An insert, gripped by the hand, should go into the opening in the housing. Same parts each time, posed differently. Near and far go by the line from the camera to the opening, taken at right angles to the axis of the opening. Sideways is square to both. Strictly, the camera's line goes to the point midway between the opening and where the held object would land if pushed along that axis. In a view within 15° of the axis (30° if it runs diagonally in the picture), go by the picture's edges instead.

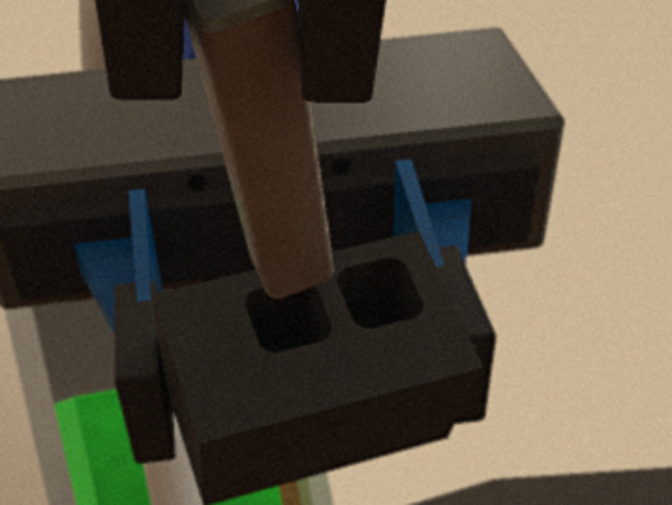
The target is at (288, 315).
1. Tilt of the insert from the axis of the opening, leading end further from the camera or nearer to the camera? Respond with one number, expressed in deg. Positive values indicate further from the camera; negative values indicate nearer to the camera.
1
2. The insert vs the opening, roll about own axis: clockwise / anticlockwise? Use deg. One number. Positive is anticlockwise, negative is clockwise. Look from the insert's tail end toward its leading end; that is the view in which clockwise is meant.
2
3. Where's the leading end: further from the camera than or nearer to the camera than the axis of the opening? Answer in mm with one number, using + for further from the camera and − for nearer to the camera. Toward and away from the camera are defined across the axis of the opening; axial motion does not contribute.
2.4
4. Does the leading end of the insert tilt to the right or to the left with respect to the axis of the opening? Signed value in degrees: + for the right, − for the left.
11
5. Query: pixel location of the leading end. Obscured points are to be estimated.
(292, 264)
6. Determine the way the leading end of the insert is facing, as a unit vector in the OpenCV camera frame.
[0.13, 0.40, 0.91]

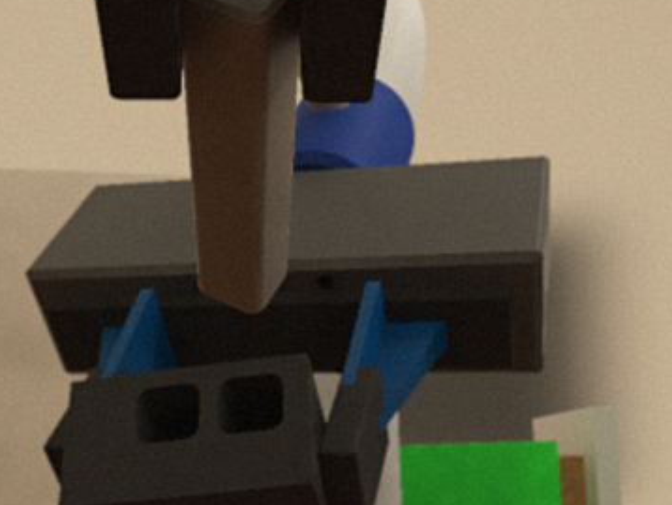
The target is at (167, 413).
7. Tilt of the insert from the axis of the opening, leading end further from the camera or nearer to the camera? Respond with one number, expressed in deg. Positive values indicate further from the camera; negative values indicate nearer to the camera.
6
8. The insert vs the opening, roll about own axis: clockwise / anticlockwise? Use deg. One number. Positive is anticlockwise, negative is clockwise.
-29
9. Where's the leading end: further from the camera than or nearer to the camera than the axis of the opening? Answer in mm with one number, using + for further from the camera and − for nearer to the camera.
-10.1
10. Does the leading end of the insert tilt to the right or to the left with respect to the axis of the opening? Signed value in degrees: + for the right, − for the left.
-11
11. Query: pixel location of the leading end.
(242, 281)
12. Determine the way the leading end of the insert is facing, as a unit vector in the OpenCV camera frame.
[-0.04, 0.46, 0.89]

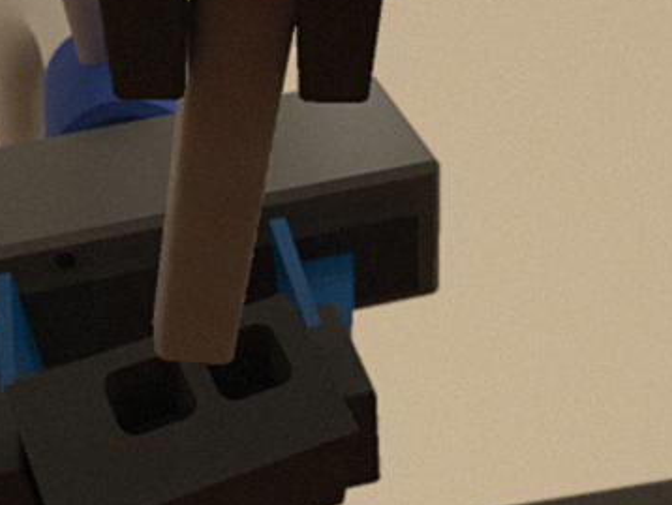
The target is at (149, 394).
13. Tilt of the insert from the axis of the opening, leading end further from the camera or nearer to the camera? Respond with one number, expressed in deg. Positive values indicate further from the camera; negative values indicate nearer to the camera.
-18
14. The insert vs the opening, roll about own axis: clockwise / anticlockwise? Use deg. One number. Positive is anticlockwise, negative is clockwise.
-18
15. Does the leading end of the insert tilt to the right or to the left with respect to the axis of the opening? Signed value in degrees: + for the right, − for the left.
-12
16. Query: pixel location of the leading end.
(192, 342)
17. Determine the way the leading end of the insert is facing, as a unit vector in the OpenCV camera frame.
[-0.19, 0.72, 0.67]

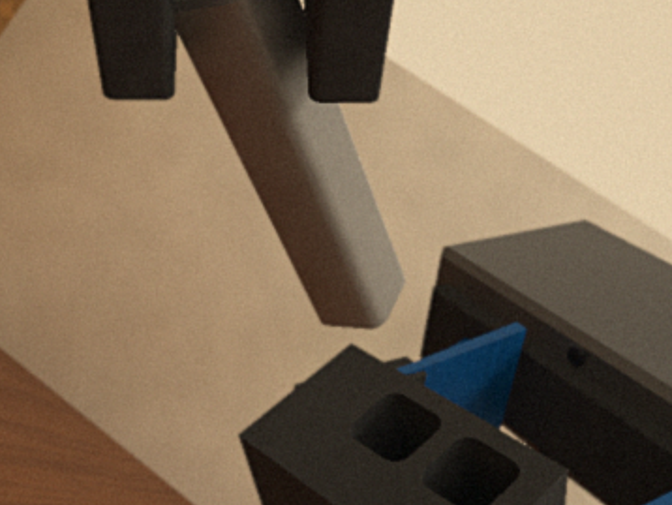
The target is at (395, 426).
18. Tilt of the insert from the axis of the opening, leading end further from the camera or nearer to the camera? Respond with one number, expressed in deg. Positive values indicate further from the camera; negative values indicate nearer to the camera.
1
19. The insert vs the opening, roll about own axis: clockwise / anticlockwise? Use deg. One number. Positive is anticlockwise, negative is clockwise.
20
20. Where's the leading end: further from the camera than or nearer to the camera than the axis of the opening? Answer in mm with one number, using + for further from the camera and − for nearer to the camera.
0.5
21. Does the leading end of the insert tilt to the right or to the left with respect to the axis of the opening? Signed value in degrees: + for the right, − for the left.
11
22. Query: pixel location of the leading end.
(363, 303)
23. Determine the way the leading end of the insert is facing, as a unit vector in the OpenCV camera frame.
[0.36, 0.57, 0.74]

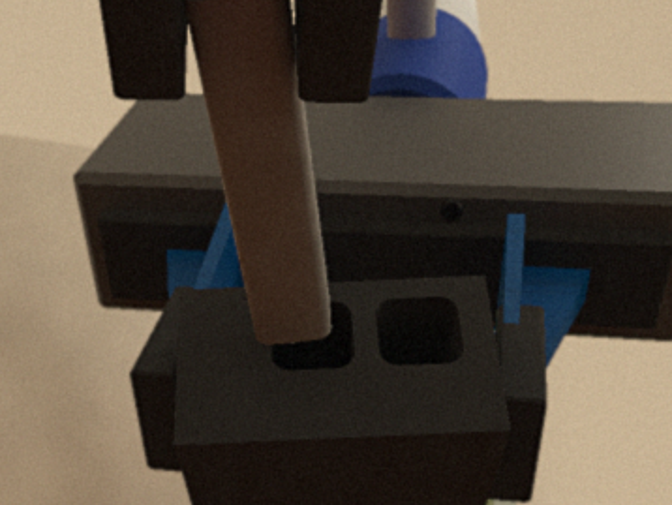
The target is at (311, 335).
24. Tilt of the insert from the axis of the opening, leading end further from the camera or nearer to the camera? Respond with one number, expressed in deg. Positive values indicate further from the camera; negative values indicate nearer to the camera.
-10
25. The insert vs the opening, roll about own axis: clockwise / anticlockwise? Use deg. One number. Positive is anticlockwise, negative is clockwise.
0
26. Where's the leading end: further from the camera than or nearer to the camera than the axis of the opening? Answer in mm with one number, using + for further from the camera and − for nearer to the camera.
0.4
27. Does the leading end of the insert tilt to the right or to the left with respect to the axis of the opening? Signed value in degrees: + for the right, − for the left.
5
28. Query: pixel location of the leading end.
(293, 319)
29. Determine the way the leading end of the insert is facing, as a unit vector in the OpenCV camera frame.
[0.13, 0.62, 0.77]

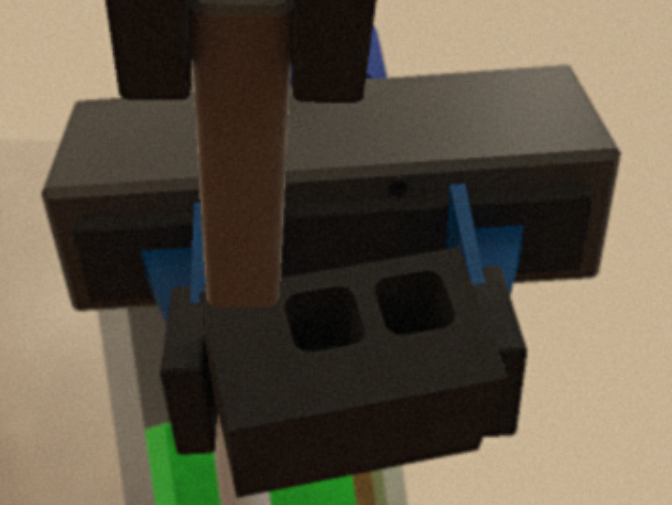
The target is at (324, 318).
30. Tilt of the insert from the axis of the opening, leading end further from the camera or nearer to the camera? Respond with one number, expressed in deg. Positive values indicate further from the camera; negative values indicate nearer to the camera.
-1
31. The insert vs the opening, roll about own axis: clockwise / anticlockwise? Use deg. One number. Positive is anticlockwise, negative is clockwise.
-11
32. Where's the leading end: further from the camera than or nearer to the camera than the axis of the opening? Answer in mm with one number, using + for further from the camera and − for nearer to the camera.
-6.2
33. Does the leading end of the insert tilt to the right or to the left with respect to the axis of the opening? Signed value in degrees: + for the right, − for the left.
-2
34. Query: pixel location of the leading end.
(242, 281)
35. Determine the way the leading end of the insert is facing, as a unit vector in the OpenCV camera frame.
[-0.04, 0.46, 0.89]

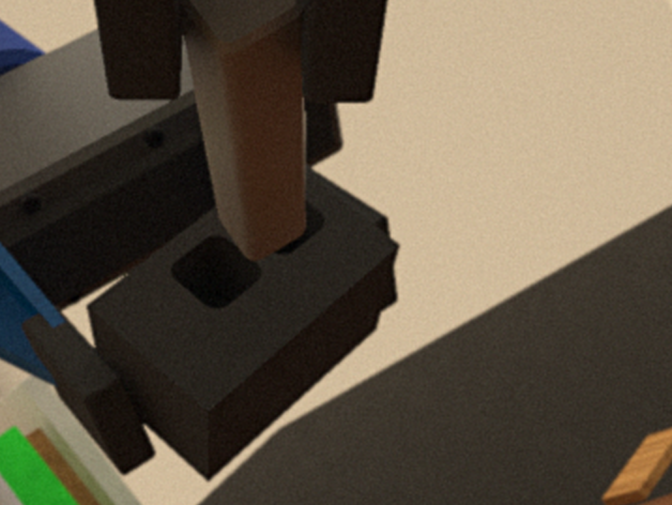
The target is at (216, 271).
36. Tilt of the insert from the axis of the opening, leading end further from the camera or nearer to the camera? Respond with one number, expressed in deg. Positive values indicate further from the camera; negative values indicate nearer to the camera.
13
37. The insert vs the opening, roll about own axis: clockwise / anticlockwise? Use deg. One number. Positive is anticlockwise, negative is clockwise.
-14
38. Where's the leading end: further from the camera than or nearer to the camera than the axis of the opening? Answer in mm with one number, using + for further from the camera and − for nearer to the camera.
-0.2
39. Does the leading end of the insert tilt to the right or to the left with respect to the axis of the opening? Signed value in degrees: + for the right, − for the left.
5
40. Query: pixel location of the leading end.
(262, 222)
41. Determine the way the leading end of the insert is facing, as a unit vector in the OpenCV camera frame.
[0.02, 0.22, 0.97]
